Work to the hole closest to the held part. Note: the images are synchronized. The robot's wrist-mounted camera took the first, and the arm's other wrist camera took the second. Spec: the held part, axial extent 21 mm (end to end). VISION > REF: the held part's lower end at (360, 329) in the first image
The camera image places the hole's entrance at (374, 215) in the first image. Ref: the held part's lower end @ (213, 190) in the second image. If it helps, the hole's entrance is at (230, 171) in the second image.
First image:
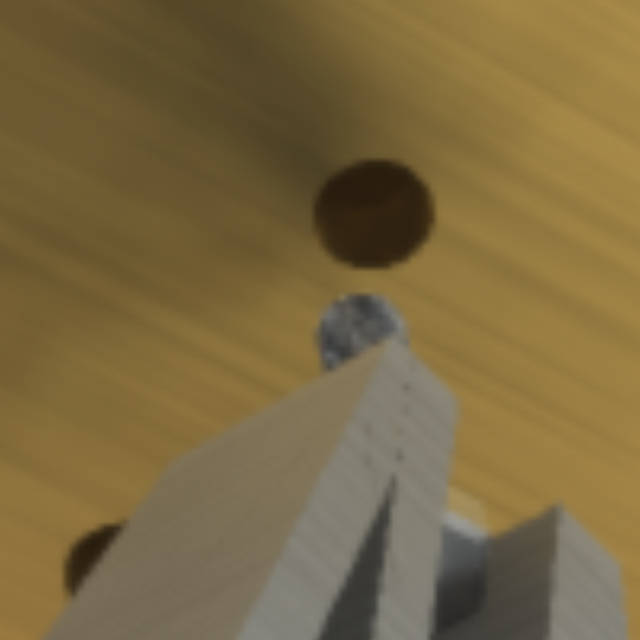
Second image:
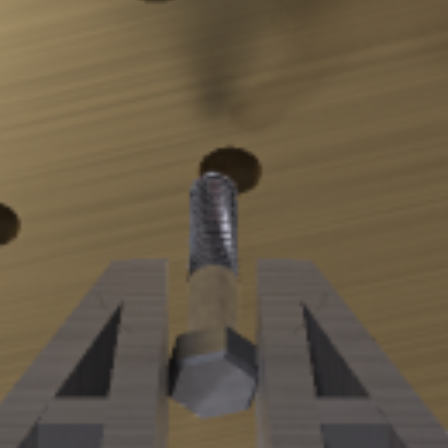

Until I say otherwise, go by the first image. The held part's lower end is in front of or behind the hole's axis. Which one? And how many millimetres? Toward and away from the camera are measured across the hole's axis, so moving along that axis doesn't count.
Behind, 2.5 mm

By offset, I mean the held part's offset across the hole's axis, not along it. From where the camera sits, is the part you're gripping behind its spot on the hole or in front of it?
Behind

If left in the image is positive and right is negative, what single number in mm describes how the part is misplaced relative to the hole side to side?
+1.9 mm

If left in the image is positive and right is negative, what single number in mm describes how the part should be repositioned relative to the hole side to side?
-1.9 mm

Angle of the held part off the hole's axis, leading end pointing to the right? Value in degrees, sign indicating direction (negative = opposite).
1

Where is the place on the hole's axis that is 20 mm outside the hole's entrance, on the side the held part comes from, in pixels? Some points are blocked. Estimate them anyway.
(431, 425)

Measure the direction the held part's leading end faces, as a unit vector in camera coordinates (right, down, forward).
[-0.18, -0.48, 0.86]

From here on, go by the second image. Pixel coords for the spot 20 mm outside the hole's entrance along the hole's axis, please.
(229, 346)

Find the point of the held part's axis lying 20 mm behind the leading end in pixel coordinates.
(213, 374)

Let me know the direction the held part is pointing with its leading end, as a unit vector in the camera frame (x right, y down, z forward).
[0.00, -0.51, 0.86]

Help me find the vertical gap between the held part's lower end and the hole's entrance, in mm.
5.6 mm

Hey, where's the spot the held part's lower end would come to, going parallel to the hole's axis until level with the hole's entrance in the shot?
(214, 146)

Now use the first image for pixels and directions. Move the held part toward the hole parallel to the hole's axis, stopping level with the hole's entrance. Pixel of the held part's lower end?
(346, 273)

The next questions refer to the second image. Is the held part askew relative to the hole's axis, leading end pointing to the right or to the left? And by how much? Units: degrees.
Left, 1°

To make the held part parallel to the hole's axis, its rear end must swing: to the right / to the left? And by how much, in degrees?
Left, 1°
